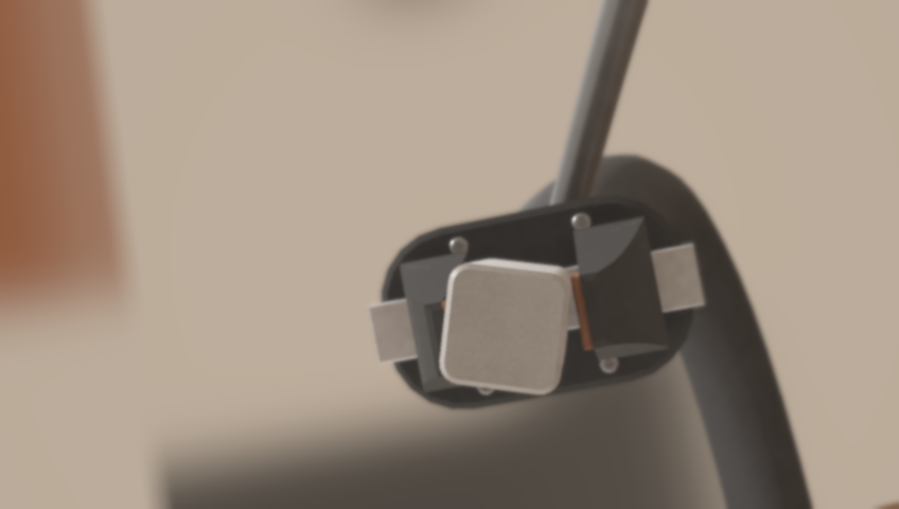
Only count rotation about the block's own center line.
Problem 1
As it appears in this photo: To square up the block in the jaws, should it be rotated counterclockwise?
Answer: Yes
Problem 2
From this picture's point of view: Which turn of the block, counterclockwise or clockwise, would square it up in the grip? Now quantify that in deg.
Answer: 17.5° counterclockwise
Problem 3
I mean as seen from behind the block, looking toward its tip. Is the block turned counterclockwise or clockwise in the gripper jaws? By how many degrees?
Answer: 17.5° counterclockwise
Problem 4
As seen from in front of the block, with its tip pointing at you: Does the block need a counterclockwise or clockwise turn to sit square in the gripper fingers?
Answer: Counterclockwise
